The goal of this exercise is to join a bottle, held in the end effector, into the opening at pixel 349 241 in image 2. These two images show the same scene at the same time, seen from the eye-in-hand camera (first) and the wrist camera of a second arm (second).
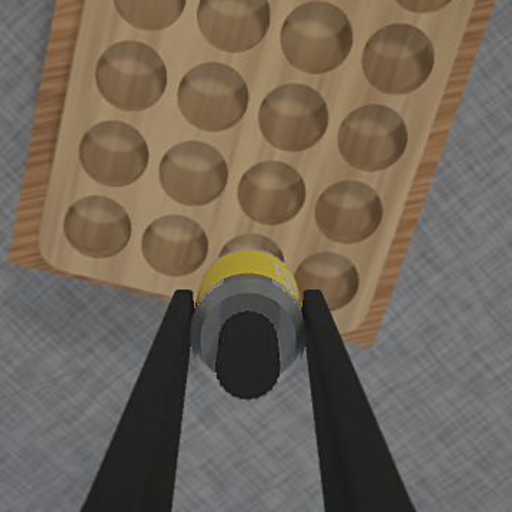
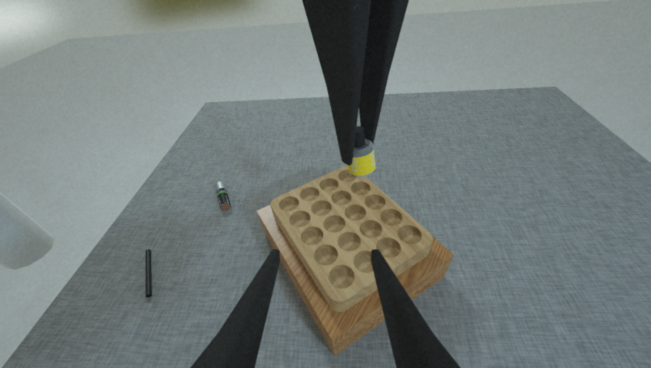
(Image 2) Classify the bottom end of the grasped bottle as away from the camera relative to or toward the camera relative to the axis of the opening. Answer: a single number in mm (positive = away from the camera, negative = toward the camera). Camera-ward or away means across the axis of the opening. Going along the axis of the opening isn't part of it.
13.1

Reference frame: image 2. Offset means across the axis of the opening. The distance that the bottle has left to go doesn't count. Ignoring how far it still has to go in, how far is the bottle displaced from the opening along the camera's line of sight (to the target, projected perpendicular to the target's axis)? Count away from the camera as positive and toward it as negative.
+13.1 mm

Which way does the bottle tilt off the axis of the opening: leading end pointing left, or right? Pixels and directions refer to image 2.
right

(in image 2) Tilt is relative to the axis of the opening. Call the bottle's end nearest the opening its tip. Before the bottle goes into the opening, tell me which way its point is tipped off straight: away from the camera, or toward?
Toward

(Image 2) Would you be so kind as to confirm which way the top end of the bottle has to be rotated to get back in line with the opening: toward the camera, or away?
Toward

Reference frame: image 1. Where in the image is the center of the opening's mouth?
(193, 173)

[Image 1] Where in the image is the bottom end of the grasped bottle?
(248, 294)

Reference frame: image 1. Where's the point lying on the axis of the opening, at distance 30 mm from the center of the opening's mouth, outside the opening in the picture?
(185, 209)

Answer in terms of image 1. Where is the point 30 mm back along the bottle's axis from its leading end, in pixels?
(247, 350)

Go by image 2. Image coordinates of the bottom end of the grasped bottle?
(362, 171)

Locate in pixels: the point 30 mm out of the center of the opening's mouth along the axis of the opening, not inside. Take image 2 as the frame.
(348, 221)

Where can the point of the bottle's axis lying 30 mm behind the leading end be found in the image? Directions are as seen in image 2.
(357, 138)

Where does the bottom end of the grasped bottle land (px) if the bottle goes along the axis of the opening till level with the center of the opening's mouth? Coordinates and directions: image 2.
(361, 230)

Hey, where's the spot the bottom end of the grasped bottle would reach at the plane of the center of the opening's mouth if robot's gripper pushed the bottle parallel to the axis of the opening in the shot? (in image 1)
(248, 176)
